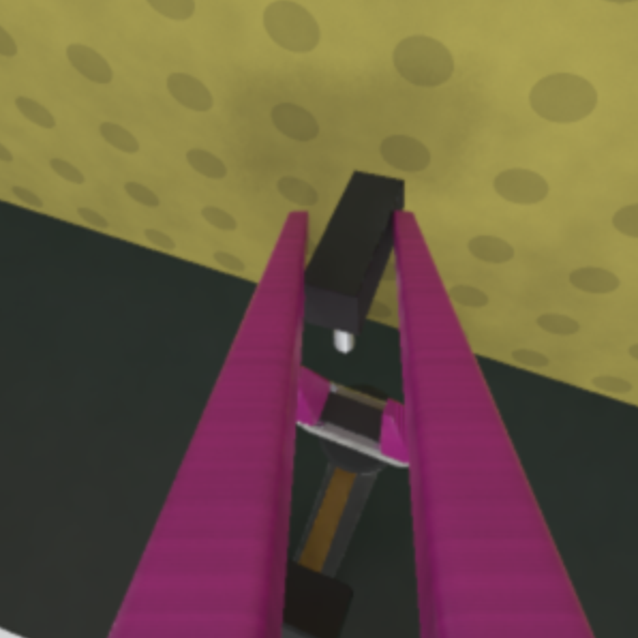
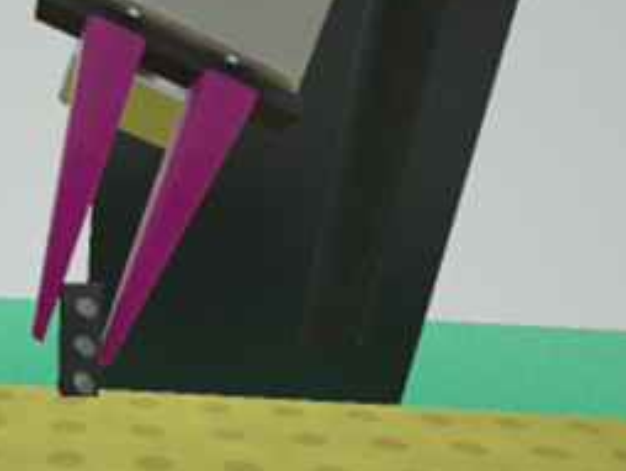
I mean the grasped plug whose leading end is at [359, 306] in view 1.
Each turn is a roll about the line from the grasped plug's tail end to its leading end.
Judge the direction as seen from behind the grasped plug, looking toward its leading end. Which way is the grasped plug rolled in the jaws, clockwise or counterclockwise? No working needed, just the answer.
Clockwise

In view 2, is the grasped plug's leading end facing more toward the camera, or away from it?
Toward

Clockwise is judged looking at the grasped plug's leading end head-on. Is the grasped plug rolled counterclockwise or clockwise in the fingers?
Counterclockwise

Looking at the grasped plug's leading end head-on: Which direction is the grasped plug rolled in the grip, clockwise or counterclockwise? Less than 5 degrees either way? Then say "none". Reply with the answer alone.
Counterclockwise

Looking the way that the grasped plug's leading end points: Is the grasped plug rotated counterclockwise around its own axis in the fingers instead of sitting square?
No
